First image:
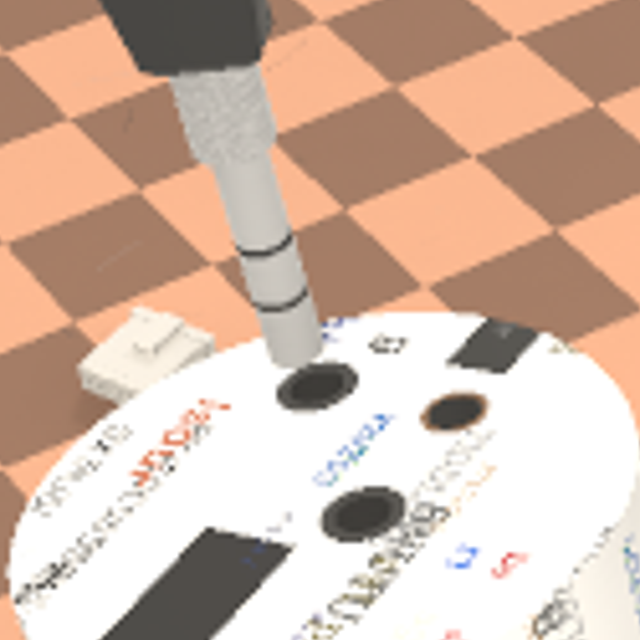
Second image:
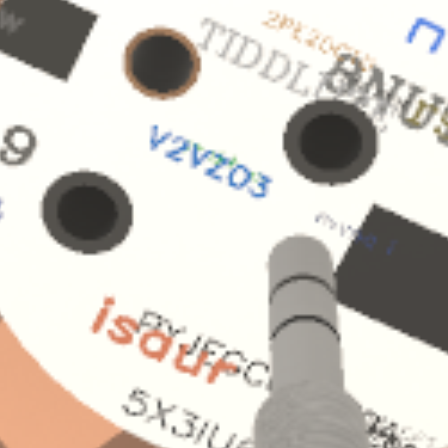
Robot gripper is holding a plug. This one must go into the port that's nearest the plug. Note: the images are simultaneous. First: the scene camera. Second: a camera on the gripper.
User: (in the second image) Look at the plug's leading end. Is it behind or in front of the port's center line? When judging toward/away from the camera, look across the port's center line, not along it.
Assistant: behind
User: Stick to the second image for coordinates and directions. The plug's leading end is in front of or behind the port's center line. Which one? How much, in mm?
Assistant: behind, 3.0 mm
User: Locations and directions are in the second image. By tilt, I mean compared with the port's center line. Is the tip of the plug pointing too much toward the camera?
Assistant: No
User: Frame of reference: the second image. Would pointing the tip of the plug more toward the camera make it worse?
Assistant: No
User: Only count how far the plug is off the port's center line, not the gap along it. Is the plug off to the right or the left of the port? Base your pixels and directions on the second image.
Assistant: It's off to the left.
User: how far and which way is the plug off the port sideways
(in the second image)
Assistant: 2.1 mm left
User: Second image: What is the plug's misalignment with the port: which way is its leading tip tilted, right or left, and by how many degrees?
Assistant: Left, 4 degrees
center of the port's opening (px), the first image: (363, 514)
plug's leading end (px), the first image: (298, 356)
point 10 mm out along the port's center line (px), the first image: (343, 444)
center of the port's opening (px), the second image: (330, 142)
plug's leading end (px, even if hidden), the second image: (299, 259)
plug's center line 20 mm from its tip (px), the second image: (306, 366)
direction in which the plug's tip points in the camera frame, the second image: [0.00, -0.34, 0.94]
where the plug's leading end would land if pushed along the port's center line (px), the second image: (309, 165)
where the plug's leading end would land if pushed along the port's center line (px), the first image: (342, 504)
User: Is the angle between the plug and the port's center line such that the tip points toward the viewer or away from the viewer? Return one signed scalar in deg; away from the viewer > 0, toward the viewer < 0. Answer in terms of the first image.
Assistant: +5
